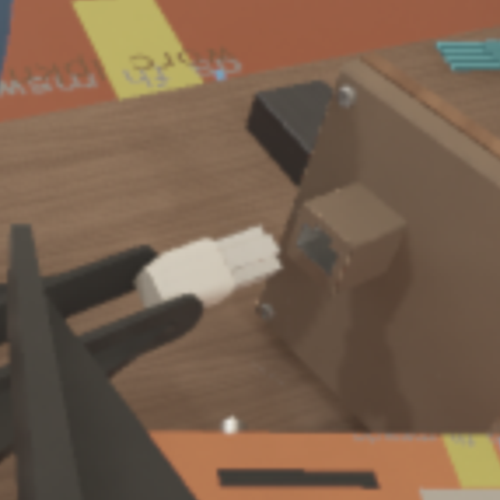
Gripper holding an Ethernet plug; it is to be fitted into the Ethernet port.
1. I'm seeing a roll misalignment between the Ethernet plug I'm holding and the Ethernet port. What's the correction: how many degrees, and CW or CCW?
24° CCW
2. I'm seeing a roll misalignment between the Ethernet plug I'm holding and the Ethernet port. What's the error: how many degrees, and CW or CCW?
24° CW
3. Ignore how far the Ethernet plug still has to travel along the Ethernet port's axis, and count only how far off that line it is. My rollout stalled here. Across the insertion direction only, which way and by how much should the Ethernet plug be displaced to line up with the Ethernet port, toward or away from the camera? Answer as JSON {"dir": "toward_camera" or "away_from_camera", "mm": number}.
{"dir": "toward_camera", "mm": 2.0}
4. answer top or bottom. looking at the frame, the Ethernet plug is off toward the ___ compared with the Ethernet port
top
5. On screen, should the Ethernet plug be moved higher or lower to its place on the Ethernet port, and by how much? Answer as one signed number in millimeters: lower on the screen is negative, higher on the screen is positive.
-4.4 mm
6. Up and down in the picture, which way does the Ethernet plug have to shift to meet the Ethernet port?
Down
